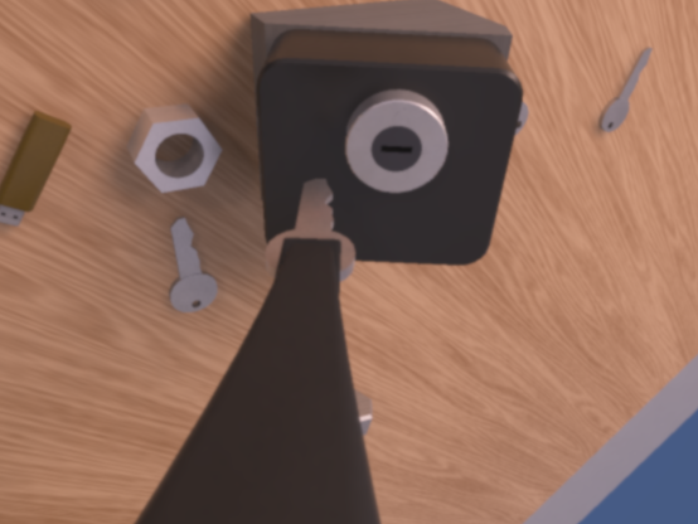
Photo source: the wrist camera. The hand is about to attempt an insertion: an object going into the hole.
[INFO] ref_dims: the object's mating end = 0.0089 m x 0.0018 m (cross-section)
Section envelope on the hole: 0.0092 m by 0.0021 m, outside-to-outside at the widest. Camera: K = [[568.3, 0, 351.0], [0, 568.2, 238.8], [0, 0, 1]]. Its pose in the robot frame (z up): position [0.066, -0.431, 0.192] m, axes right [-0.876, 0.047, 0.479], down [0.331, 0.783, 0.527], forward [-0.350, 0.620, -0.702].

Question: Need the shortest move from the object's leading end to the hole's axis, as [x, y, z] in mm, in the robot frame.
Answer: [-19.0, -3.4, 10.5]

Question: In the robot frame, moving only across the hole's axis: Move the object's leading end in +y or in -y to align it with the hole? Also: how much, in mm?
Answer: 3 mm -y

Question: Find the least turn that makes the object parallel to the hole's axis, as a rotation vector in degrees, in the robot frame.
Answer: [-3, 0, 2]

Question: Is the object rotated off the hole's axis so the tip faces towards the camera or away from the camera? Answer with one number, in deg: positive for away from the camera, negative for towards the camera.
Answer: 4

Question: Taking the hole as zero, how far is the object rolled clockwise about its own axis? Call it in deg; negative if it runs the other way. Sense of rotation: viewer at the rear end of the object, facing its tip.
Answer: 0

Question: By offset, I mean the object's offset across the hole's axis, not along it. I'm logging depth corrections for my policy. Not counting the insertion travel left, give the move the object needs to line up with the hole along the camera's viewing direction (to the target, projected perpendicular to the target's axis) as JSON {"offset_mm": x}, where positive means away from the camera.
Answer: {"offset_mm": -4}

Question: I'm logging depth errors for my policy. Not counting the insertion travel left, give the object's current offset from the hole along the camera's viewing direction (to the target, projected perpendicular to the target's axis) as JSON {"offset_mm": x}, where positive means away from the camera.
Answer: {"offset_mm": 4}

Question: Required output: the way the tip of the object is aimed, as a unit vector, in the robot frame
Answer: [-0.49, 0.11, -0.87]

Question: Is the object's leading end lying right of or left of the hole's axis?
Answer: left
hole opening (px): [396, 149]
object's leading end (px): [321, 181]
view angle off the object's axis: 26 deg
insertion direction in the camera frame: [0.02, -0.58, 0.81]
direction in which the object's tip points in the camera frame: [0.02, -0.53, 0.85]
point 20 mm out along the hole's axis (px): [400, 183]
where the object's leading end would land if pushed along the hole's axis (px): [323, 162]
